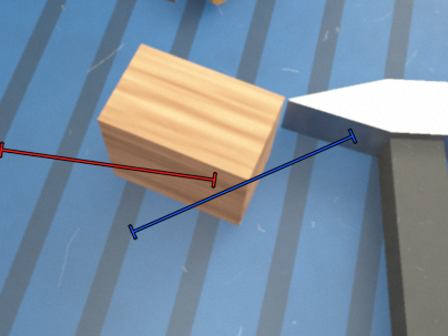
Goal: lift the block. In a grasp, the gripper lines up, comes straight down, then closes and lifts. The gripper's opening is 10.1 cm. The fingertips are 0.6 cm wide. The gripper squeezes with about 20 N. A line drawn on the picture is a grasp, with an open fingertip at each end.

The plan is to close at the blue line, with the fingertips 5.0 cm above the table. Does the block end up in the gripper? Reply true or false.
false
